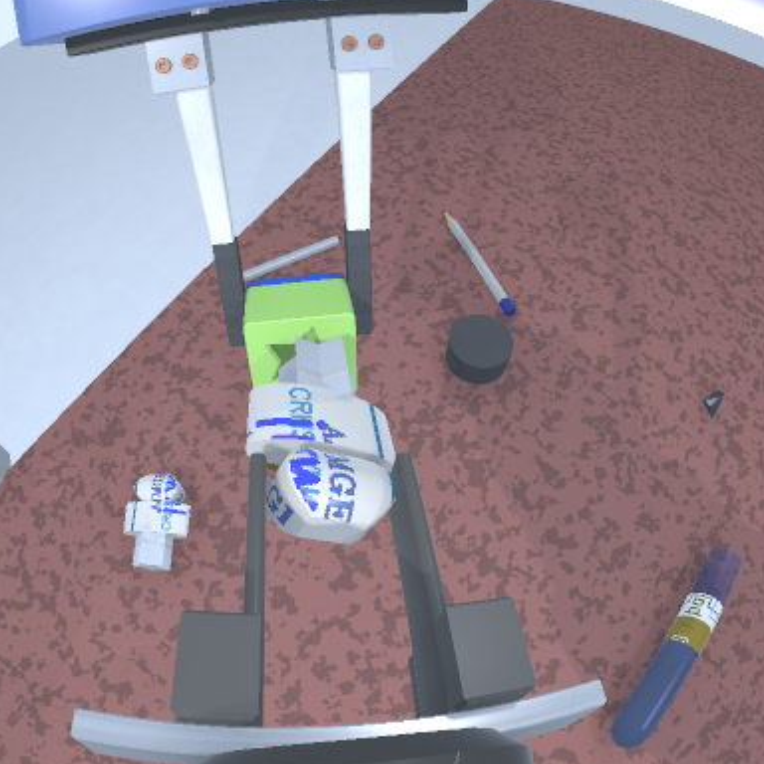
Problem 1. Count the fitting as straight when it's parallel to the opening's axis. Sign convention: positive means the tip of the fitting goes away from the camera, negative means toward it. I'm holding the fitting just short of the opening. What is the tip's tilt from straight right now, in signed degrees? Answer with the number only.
-3
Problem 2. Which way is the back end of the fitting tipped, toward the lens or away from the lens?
Away from the lens
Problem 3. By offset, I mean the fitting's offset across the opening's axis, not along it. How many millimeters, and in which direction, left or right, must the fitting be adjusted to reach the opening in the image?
4.3 mm, left
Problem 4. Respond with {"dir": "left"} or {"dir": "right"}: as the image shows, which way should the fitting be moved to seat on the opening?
{"dir": "left"}
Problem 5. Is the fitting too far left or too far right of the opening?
right
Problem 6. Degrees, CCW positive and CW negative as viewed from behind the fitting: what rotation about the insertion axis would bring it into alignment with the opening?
26°
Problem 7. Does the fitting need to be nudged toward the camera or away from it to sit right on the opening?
Away from it
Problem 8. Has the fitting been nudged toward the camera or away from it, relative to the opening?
Toward it
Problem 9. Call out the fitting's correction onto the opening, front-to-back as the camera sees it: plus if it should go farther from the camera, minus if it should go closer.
+3.4 mm
